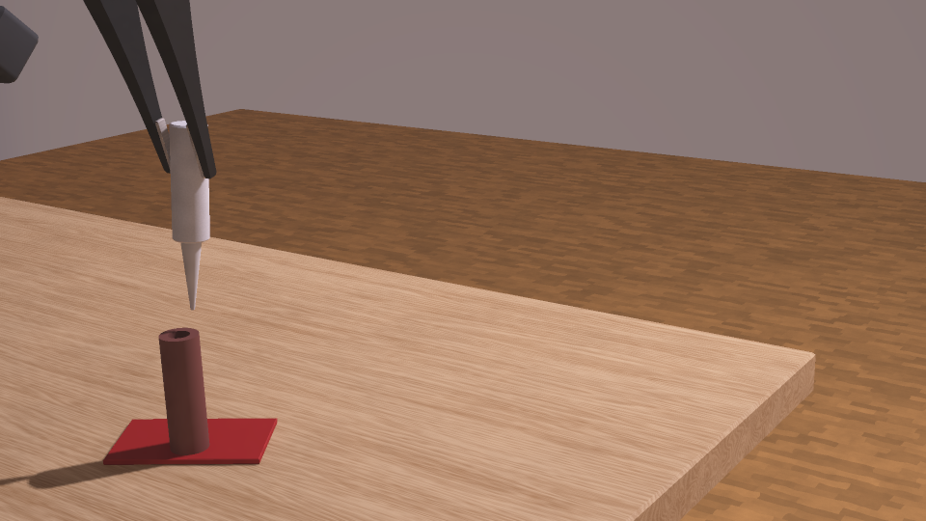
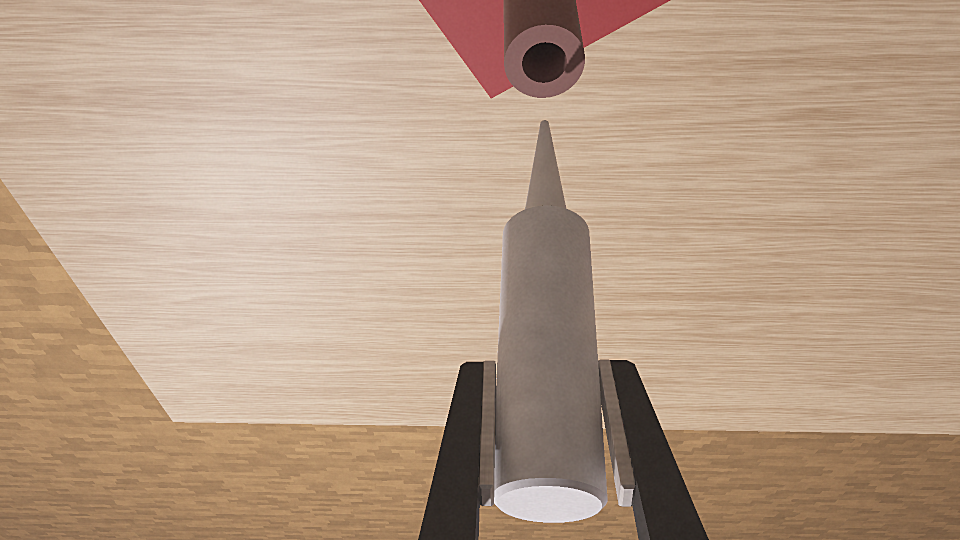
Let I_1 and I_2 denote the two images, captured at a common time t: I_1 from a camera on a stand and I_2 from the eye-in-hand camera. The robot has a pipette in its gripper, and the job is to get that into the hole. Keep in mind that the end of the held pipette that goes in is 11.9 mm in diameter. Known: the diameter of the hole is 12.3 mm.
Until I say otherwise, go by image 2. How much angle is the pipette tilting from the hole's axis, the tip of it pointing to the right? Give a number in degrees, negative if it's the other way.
2
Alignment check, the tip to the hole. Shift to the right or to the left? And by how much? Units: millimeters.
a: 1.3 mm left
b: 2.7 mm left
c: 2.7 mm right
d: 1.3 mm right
d
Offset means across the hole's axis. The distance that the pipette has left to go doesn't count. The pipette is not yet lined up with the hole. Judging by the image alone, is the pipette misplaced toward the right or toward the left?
Toward the left
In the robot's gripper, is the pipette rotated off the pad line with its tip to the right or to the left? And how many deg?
Right, 2°
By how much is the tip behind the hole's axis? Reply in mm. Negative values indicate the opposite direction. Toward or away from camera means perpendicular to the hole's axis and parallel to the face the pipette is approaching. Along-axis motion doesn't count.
11.9
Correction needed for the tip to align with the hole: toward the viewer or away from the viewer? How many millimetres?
Toward, 11.9 mm
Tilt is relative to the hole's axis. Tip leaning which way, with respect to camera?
Toward the camera.
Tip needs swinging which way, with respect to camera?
Away from the camera.
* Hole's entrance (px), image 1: (178, 334)
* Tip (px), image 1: (192, 309)
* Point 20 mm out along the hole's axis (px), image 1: (175, 300)
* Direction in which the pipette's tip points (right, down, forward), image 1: [-0.04, 0.96, 0.27]
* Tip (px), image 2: (544, 123)
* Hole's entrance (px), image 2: (544, 63)
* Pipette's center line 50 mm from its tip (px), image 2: (546, 263)
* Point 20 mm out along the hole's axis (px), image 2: (547, 104)
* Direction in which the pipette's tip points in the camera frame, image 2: [0.05, -0.78, 0.62]
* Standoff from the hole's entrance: 11.1 mm
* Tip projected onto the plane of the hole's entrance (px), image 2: (542, 100)
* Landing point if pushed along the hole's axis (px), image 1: (194, 328)
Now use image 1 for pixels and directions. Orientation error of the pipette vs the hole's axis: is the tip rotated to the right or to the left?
Left
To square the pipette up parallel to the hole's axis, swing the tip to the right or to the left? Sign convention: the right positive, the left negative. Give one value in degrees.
4
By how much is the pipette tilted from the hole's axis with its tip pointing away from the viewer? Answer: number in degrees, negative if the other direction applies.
-1
